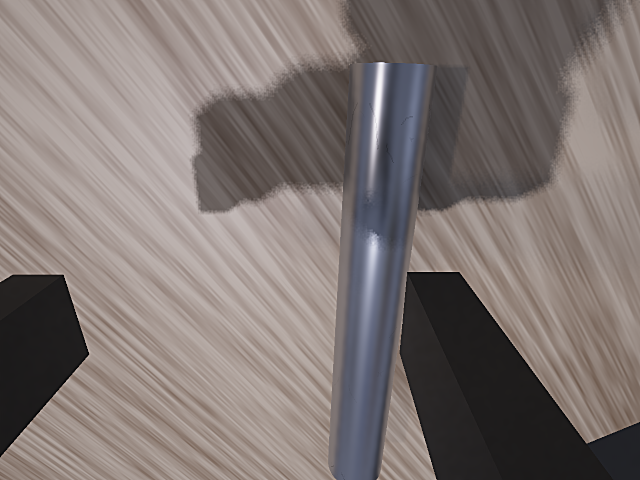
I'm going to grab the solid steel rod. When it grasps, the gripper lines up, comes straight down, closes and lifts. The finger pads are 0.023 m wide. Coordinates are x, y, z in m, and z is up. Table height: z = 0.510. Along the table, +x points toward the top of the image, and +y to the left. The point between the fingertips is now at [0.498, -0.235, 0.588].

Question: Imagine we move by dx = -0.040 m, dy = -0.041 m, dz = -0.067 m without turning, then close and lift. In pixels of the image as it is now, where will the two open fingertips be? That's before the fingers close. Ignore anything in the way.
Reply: [280, 304] and [453, 303]

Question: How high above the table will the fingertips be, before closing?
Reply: 0.010 m

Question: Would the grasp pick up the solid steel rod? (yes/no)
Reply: yes

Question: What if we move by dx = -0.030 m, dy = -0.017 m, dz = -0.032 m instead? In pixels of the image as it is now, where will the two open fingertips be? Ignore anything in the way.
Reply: [202, 334] and [424, 333]

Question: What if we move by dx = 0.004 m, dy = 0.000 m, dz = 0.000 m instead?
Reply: [73, 303] and [404, 301]

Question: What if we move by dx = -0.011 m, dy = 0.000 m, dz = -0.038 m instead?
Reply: [152, 279] and [377, 278]
